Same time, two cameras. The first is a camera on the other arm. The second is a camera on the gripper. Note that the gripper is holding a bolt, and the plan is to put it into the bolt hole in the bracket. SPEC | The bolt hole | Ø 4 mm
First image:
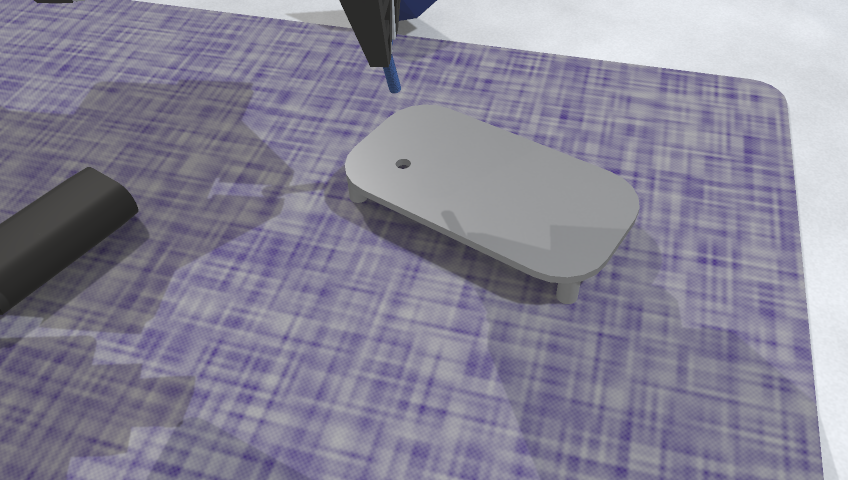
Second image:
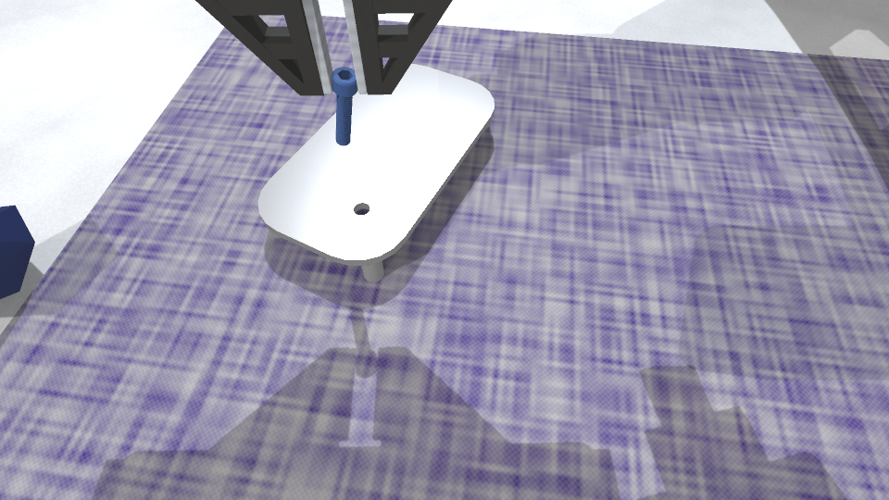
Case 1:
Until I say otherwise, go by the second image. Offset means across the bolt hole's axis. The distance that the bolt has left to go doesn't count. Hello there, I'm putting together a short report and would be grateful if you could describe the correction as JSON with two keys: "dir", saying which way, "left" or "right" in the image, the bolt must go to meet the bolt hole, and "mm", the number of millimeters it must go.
{"dir": "right", "mm": 0.9}

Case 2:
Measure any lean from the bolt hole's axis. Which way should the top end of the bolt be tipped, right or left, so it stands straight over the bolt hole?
It should be tipped left.

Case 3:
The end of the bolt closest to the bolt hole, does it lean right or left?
It leans left.

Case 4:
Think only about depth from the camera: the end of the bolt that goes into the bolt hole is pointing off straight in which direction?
Away from the camera

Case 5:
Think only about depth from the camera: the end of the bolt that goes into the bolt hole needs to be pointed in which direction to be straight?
Toward the camera

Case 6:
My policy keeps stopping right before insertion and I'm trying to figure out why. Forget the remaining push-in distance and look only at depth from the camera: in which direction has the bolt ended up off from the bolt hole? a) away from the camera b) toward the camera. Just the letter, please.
b
